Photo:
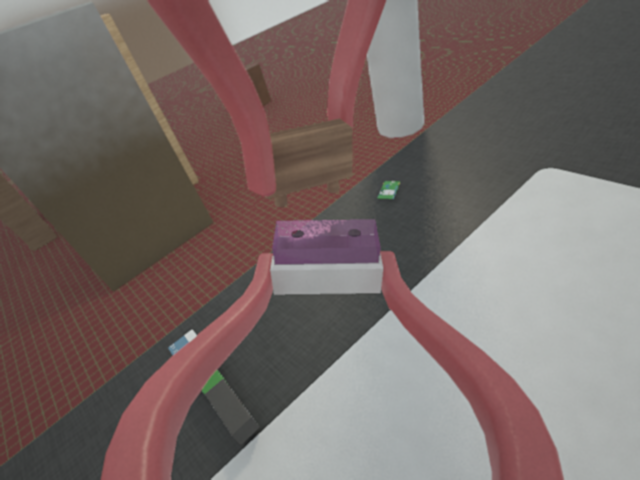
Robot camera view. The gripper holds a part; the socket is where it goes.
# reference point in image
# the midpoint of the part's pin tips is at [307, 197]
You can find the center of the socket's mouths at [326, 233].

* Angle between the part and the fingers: 2.6 degrees
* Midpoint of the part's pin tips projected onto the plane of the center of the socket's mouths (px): [308, 217]
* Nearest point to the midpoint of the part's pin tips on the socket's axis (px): [325, 213]
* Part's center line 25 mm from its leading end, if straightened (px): [304, 138]

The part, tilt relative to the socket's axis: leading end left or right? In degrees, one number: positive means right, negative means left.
2.1

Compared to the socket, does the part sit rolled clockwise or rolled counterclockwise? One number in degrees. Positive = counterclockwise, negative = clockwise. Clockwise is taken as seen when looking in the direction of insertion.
22.8

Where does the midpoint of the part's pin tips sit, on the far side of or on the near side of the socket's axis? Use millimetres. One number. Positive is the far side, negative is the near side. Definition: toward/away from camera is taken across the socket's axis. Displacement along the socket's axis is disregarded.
12

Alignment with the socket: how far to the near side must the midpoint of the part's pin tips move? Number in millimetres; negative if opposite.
12

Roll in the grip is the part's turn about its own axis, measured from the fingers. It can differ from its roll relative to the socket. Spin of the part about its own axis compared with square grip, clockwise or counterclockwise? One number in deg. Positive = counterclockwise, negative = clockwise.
-25.6
